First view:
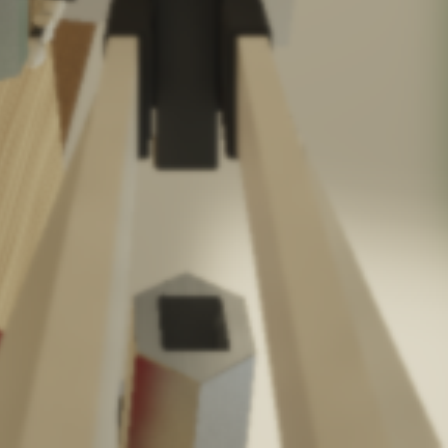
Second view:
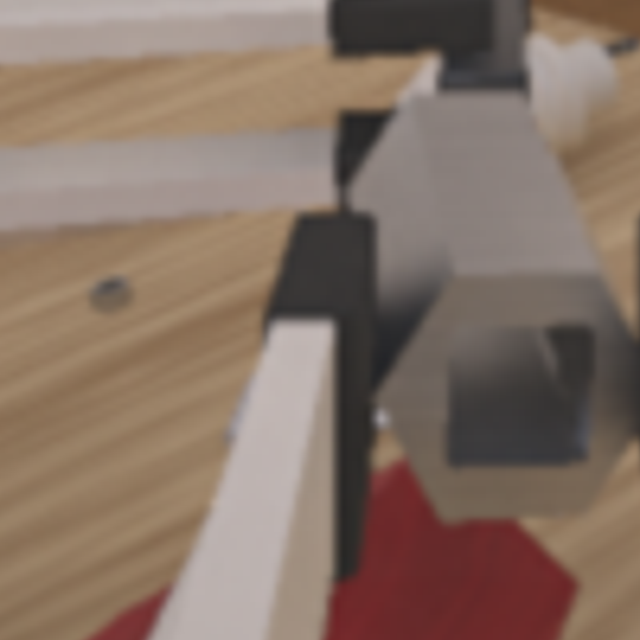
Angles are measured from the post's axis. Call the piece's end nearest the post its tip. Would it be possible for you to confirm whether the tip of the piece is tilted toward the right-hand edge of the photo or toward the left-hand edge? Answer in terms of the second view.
It is tilted toward the left-hand edge.
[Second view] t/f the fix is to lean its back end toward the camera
true
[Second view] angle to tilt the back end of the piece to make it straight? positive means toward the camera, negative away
+4.7°
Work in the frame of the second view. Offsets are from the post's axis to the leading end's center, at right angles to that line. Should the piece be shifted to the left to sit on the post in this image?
No
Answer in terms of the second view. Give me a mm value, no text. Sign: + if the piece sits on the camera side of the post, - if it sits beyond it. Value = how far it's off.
1.1
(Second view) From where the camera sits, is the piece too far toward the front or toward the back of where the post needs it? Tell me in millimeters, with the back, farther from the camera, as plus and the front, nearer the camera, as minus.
-1.1 mm
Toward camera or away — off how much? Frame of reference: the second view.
1.1 mm toward the camera.
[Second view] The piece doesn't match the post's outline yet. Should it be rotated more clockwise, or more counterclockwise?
It should be rotated more counterclockwise.
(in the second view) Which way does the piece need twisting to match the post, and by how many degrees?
Counterclockwise, 5.1°
